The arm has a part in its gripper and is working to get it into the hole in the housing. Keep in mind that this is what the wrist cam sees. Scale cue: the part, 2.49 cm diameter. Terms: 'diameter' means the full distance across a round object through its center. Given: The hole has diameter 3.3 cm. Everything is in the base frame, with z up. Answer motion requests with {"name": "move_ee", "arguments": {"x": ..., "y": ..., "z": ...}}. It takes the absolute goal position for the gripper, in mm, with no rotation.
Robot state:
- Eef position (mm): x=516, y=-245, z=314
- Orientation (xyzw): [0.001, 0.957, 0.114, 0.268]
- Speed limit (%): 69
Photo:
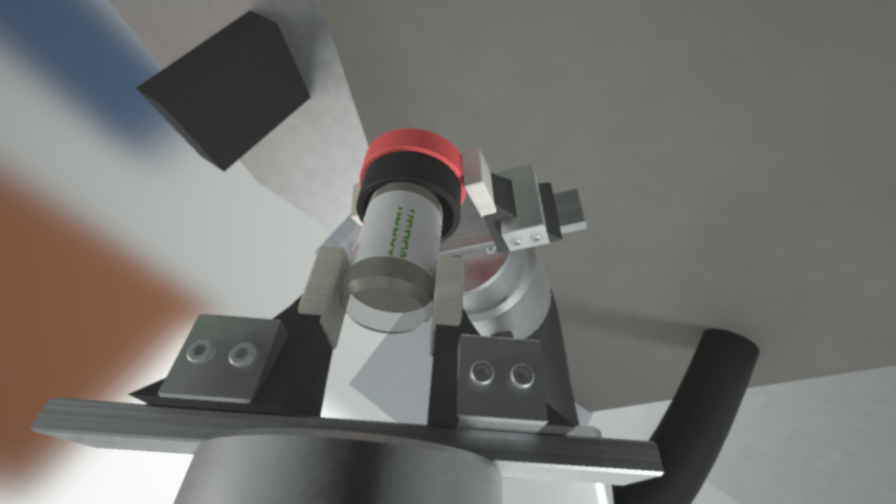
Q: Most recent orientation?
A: [0.001, 0.957, 0.114, 0.268]
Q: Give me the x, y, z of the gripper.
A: x=516, y=-245, z=314
